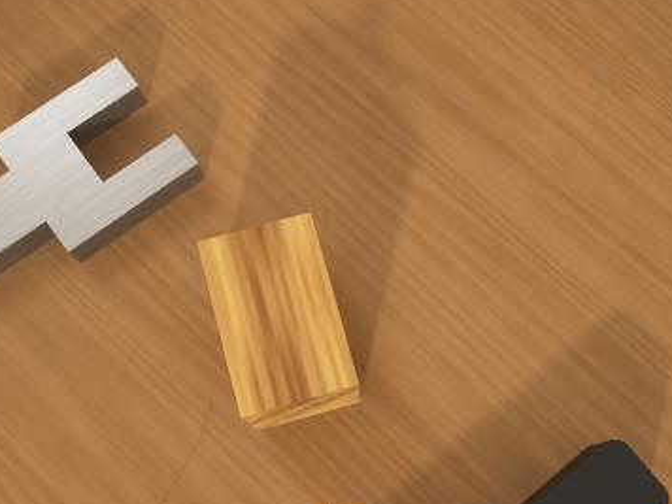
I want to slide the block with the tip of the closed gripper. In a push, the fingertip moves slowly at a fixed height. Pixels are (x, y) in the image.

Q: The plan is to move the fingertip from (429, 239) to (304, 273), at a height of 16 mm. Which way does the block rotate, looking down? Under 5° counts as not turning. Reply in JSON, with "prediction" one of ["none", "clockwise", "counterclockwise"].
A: {"prediction": "counterclockwise"}
